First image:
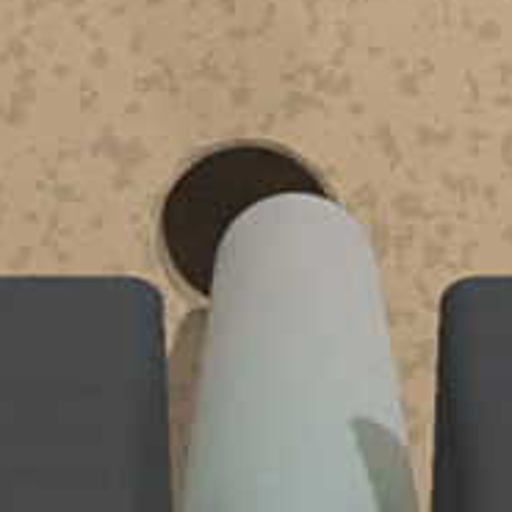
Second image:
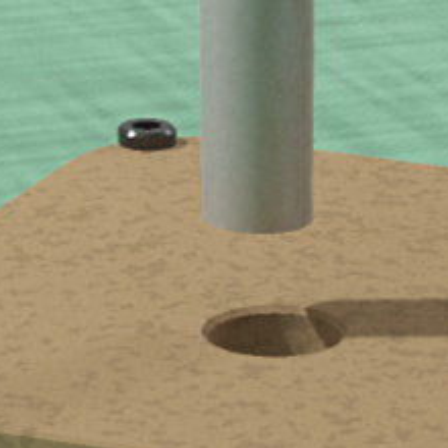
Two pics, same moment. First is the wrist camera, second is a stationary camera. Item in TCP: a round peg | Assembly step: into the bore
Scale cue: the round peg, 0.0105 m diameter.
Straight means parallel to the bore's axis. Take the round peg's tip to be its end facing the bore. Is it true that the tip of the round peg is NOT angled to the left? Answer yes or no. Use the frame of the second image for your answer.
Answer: no

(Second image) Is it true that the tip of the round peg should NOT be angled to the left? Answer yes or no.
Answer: yes

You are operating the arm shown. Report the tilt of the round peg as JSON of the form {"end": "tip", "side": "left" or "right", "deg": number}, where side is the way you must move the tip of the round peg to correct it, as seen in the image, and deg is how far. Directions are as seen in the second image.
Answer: {"end": "tip", "side": "right", "deg": 2}

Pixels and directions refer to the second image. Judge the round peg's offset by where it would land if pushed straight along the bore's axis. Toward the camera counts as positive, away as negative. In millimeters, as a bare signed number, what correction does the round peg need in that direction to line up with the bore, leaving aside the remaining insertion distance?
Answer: 3.2

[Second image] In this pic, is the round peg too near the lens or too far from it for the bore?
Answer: Too far

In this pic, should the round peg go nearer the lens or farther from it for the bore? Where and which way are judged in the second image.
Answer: Nearer

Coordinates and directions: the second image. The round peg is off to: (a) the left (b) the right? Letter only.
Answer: a
